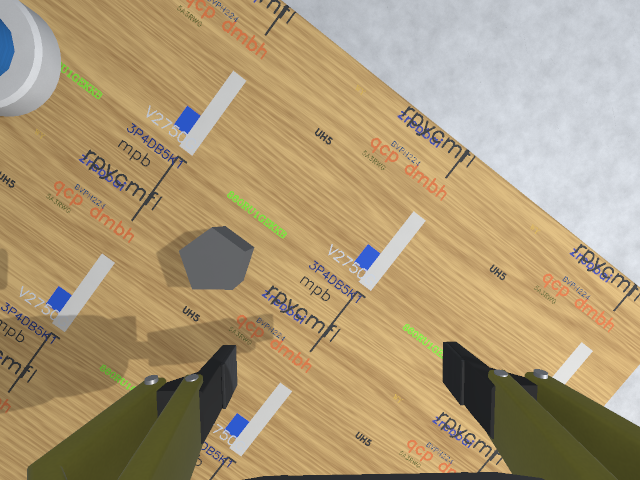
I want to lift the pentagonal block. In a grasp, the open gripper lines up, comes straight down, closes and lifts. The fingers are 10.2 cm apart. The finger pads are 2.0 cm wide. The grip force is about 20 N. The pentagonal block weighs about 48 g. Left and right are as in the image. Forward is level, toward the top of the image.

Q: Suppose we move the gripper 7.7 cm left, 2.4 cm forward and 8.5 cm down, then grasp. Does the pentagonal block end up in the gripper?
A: Yes

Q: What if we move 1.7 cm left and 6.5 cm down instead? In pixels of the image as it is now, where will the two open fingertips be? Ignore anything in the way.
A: (237, 320) and (381, 318)

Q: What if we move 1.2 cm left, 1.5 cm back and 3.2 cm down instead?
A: (231, 364) and (400, 361)

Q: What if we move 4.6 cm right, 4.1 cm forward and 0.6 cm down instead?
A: (328, 279) and (528, 276)

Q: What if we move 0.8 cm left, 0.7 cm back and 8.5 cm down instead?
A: (255, 321) and (387, 319)
